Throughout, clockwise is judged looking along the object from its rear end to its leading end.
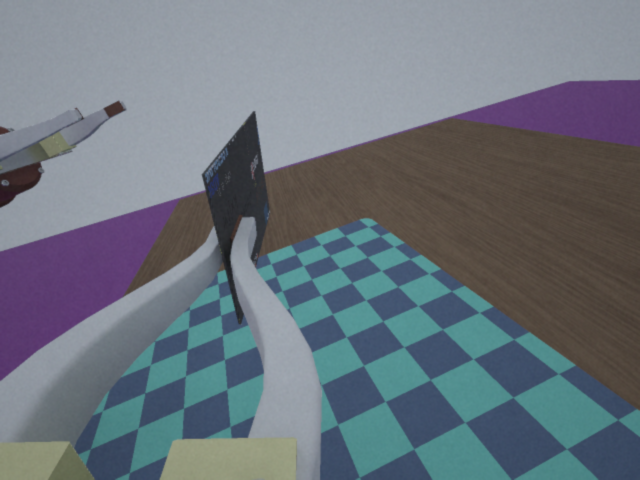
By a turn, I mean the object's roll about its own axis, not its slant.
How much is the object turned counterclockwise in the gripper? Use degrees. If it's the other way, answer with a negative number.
4
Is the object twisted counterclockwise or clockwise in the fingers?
counterclockwise
